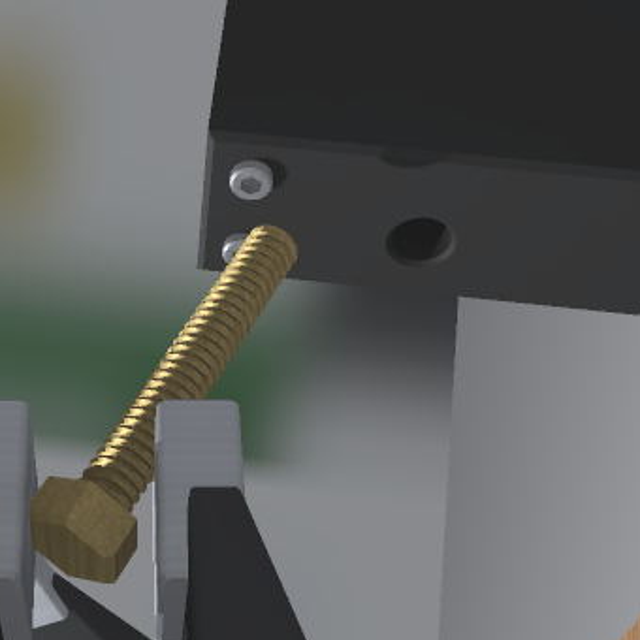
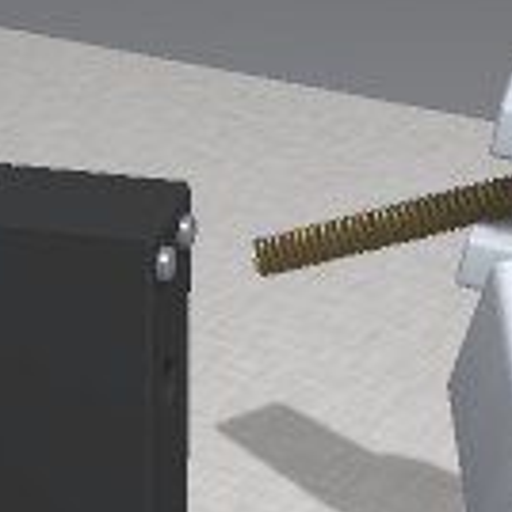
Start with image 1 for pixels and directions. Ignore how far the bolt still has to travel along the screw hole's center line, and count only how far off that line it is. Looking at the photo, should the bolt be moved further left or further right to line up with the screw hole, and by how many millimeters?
Further right, 16.3 mm
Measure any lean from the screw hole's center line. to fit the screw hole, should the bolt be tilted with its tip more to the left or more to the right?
left
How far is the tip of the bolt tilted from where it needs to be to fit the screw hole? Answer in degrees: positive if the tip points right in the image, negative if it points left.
+21.4°
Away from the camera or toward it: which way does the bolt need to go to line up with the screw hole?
away
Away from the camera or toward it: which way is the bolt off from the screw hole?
toward
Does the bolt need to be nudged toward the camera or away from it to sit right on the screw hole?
Away from it
